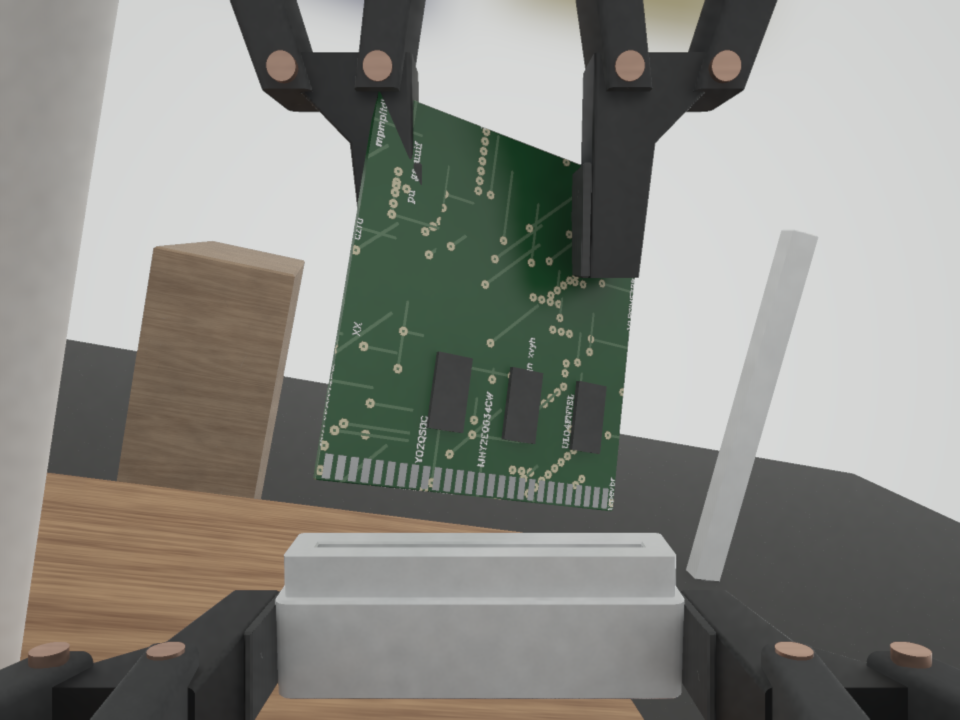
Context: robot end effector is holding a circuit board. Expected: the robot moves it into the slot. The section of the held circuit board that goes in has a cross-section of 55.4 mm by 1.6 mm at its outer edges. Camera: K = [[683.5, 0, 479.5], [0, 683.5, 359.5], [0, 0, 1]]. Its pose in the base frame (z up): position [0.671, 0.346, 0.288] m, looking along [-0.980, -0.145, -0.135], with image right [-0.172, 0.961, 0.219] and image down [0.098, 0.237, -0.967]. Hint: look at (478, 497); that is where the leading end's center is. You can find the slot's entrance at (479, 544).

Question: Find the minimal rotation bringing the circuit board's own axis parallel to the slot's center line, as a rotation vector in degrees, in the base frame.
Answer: [5, 15, 3]
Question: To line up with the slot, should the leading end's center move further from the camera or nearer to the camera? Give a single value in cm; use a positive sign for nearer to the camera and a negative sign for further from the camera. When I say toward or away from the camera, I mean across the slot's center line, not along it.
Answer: -0.3
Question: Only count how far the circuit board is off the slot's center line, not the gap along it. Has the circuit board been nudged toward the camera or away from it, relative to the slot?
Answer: Toward it
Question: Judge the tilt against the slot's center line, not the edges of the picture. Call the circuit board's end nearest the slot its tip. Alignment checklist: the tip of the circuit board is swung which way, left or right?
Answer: left
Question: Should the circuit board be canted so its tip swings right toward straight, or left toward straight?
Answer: Right
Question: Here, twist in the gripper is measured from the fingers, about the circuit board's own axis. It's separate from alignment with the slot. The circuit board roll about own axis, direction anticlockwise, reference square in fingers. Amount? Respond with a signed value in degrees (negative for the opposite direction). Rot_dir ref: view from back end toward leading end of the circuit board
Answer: 28
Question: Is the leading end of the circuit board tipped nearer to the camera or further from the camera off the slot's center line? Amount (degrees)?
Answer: nearer, 14°
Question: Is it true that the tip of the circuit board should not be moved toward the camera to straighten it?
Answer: Yes
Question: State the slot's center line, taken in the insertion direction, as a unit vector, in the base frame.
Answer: [0.00, 0.22, -0.98]
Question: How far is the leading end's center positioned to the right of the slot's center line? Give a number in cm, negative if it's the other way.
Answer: 0.0
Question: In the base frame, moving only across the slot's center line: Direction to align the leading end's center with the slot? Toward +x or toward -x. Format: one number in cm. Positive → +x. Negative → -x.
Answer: -0.3
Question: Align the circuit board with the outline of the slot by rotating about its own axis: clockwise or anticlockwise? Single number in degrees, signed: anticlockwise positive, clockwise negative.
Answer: -27
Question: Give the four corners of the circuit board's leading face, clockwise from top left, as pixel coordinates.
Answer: (317, 479), (603, 510), (609, 511), (320, 480)
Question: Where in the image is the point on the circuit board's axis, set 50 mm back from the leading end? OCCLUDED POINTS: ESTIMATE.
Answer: (514, 212)
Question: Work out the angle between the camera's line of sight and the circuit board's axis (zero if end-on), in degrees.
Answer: 87°
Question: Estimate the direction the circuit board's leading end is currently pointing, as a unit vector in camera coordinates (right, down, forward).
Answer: [-0.13, 0.98, -0.15]
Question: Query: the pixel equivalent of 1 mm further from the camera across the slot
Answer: 2.1
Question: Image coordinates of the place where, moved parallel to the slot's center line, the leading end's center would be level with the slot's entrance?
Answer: (478, 551)
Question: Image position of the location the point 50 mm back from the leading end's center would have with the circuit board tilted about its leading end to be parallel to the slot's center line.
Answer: (477, 190)
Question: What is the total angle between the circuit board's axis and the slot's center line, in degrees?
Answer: 16°
